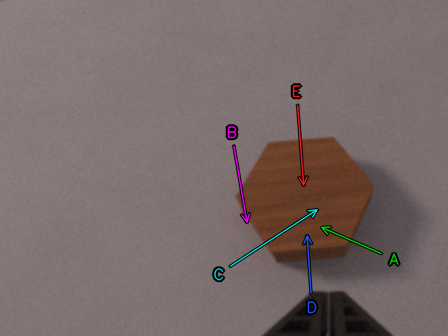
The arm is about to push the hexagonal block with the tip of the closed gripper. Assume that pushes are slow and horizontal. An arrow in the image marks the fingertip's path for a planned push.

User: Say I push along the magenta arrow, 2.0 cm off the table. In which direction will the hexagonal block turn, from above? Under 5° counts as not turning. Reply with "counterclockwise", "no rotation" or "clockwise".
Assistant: counterclockwise
